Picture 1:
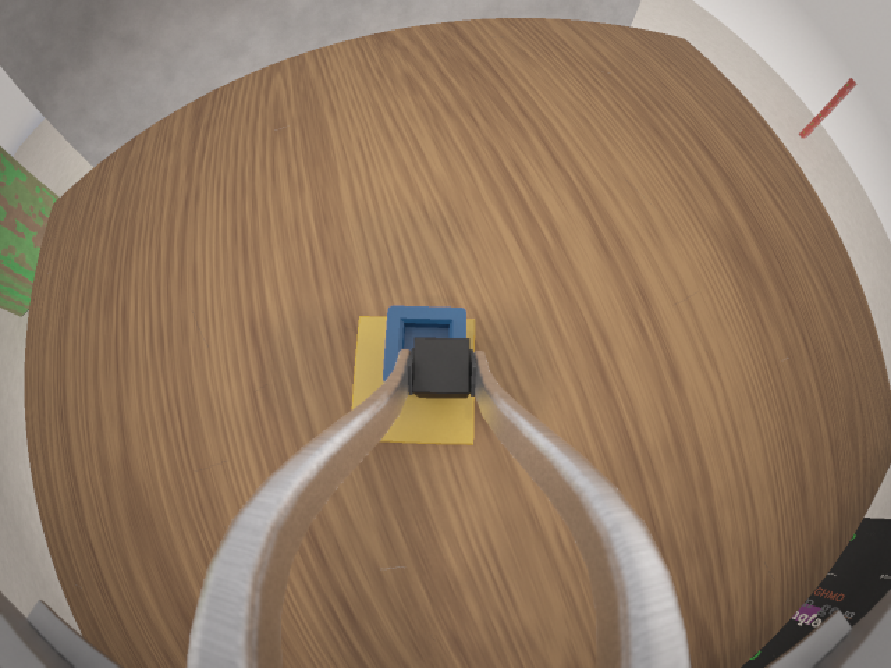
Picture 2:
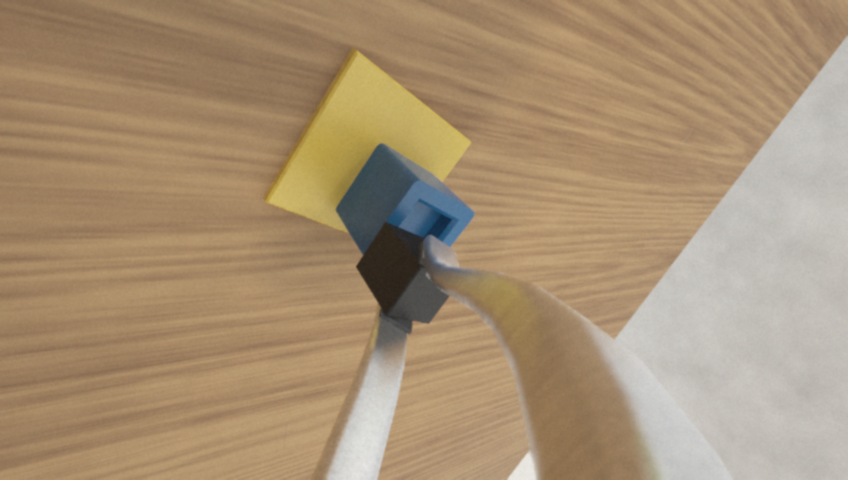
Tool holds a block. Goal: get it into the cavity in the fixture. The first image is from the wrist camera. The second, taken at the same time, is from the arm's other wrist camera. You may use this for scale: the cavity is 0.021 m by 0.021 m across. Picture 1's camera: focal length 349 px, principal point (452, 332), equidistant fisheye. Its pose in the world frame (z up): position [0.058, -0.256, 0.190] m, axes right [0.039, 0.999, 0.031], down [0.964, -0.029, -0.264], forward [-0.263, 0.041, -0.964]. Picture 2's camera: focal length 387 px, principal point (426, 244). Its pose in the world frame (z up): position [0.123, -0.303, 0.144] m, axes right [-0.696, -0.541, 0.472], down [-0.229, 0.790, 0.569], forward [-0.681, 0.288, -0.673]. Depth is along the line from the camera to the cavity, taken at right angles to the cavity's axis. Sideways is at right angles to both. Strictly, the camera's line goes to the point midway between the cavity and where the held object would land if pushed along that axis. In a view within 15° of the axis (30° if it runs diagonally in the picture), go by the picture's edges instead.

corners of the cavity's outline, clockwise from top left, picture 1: (403, 321), (449, 323), (448, 369), (400, 367)
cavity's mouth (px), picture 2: (422, 234)
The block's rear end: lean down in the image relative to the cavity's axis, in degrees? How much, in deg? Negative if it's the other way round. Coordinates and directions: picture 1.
+0.6
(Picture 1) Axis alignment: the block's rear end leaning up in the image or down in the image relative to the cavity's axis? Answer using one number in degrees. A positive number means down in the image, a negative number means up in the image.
+0.6
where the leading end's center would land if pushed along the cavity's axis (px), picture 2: (383, 240)
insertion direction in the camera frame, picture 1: [-0.03, 0.26, 0.96]
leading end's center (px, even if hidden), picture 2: (390, 251)
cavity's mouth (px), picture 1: (425, 345)
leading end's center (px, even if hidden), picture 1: (443, 375)
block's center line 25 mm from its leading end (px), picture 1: (441, 365)
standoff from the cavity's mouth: 6.9 mm
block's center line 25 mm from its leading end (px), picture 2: (423, 294)
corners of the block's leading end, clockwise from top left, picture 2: (385, 222), (422, 238), (395, 277), (356, 265)
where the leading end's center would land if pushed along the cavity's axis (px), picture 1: (443, 377)
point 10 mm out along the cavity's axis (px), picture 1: (424, 339)
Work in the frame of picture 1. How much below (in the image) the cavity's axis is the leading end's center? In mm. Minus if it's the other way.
+14.6
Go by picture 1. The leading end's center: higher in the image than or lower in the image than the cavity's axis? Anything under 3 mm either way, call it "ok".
lower
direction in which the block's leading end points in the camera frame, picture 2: [-0.48, -0.54, 0.69]
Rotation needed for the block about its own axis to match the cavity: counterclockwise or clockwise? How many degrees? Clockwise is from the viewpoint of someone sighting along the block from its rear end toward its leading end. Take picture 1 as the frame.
clockwise, 0.6°
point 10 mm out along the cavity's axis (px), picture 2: (434, 248)
